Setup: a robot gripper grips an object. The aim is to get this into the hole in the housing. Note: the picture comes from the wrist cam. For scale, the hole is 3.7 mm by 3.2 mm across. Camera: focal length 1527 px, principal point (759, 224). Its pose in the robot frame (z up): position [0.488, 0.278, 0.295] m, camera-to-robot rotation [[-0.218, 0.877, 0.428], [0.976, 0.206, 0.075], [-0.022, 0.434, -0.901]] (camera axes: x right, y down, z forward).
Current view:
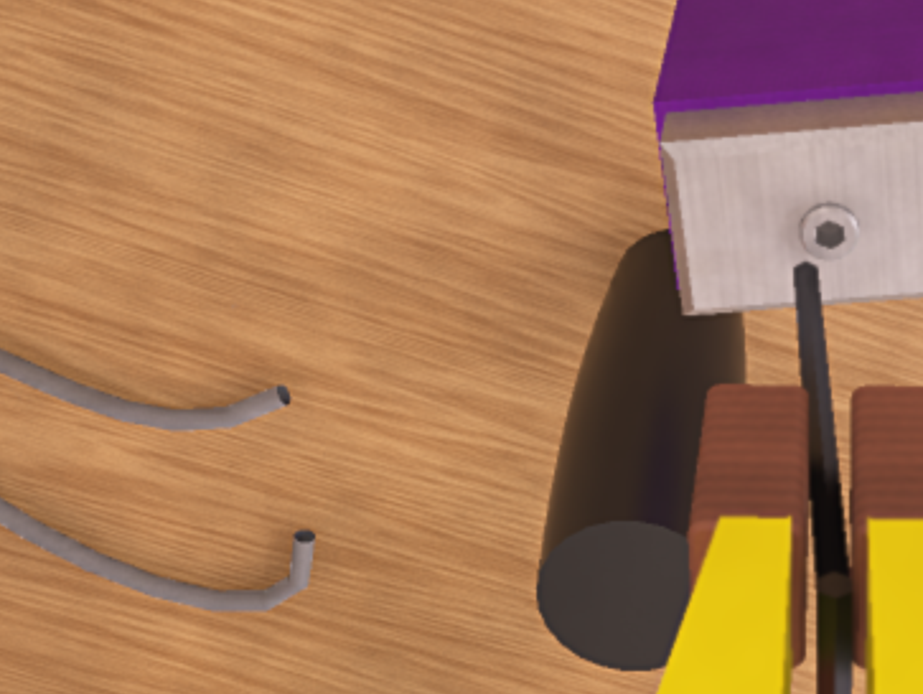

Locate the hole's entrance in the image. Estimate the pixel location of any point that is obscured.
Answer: (829, 235)
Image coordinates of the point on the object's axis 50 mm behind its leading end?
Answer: (829, 538)
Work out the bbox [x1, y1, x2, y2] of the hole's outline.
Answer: [814, 221, 844, 249]
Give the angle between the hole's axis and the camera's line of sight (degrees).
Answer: 26°
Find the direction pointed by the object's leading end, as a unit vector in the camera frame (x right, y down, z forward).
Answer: [-0.01, -0.41, 0.91]
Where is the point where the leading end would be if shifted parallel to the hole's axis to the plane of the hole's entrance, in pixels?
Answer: (805, 265)
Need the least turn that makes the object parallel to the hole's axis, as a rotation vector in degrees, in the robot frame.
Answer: [2, 2, 0]
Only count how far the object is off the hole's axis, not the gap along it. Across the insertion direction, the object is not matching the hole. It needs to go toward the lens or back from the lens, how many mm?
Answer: Toward the lens, 3.8 mm.
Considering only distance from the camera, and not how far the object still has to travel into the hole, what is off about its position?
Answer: It is too far from the camera
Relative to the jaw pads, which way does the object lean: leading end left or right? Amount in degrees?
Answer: Left, 3°
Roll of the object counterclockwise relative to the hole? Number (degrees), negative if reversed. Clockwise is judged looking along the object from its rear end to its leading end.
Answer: -5
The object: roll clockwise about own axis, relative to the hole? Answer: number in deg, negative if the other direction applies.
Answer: 5
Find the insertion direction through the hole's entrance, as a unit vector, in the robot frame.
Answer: [0.00, 0.00, -1.00]
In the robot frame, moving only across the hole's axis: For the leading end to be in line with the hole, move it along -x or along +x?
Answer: -x
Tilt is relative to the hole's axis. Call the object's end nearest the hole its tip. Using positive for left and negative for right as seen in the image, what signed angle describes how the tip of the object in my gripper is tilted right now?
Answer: 2°
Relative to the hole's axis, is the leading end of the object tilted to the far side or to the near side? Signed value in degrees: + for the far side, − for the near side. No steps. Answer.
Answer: 2
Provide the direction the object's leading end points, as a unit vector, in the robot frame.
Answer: [0.04, -0.03, -1.00]
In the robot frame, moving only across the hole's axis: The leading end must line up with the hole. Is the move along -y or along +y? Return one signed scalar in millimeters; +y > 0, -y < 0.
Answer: 1.7
